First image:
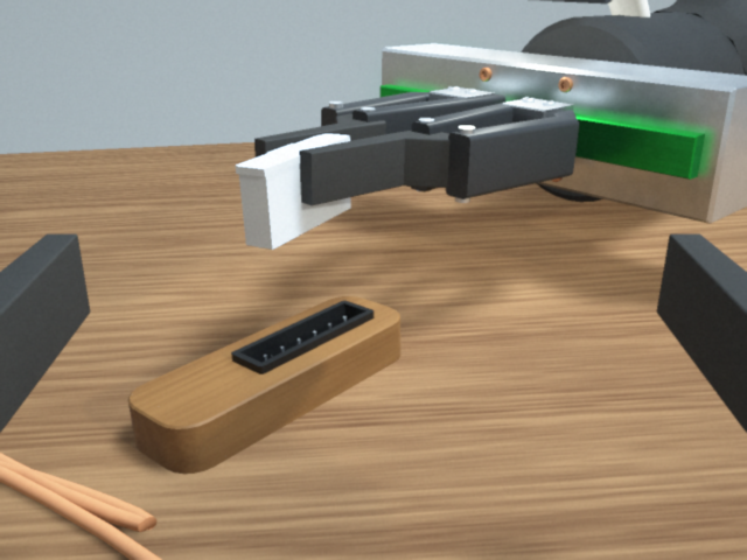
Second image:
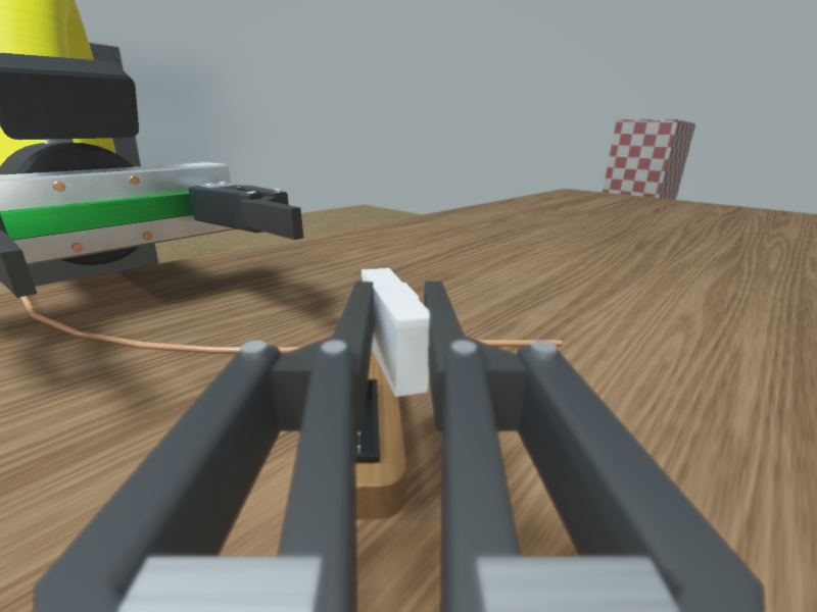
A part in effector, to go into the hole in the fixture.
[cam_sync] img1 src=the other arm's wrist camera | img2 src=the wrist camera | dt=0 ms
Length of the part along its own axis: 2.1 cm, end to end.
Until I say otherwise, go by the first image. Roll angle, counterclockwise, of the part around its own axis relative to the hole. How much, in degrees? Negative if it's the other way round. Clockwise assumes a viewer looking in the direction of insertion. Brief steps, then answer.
Across its lower end, its midline runs from (289, 224) to (314, 228)
Matched to the hole, that would run from (291, 223) to (312, 229)
So it's rolled about 13° counterclockwise
Answer: +13
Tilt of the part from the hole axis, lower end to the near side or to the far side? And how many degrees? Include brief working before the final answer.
If it were straight, the part would be seen about 72° from end-on
It's seen about 72° from end-on
Its top leans 72 - 72 = 0°
Answer: 0 deg
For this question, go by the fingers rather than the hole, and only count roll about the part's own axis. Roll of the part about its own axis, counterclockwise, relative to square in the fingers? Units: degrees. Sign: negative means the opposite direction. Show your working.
Across its lower end, its midline runs from (289, 224) to (314, 228)
Square in the fingers, that would run from (292, 223) to (311, 229)
So it's rolled about 16° counterclockwise
Answer: +16
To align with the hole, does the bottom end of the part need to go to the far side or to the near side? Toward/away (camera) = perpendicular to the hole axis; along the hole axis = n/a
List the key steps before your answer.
The first image: lower end at (301, 226), hole at (306, 330)
The second image: lower end at (391, 359), hole at (359, 412)
Let g be the gap along the axis, d the offset away from the first image's camera, and s the offset to the right in the first image
s ≈ 1.0 mm
In the first image it looks 29.0 mm out along the axis: 0.9 g + 0.44 d = 29.0
In the second image it looks 15.1 mm out along the axis: 0.81 g - 0.4 d - 0.43 s = 15.1
Solving: g = 25.7 mm, d = 13.3 mm
Answer: near side
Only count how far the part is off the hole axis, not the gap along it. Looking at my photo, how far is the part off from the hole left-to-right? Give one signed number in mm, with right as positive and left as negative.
+1.0 mm
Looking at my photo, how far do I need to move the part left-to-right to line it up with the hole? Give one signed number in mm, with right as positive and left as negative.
-1.0 mm
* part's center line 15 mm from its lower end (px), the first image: (298, 173)
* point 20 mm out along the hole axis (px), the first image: (301, 262)
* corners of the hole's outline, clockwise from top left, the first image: (239, 352), (344, 303), (366, 310), (261, 362)
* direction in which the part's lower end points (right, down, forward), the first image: [0.03, 0.92, 0.38]
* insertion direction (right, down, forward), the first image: [0.03, 0.92, 0.38]
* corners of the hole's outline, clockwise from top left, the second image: (348, 381), (372, 381), (373, 452), (343, 453)
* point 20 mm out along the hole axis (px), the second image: (359, 360)
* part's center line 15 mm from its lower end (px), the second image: (392, 312)
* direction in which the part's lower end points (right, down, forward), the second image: [-0.03, 0.93, 0.37]
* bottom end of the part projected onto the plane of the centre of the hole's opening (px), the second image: (389, 430)
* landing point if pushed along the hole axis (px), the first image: (308, 310)
